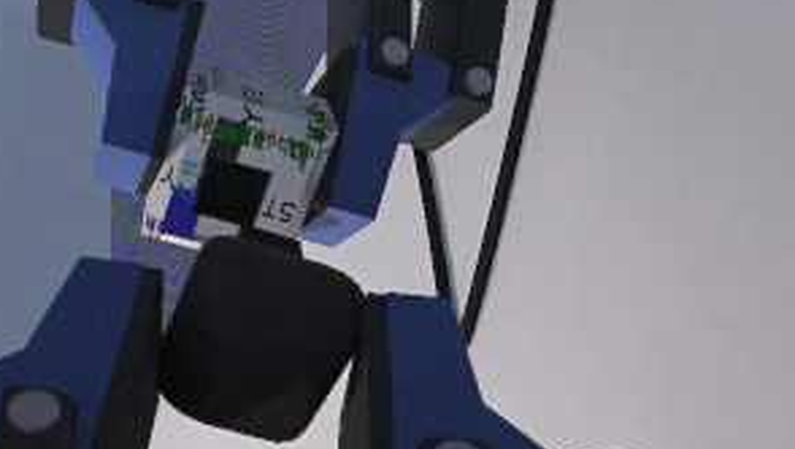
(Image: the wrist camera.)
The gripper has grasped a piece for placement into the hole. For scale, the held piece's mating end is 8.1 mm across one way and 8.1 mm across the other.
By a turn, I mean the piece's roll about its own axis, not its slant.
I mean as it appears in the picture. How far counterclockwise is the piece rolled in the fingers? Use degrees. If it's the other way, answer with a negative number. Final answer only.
-16

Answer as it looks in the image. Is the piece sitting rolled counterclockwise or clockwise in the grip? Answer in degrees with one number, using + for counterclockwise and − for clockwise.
-16
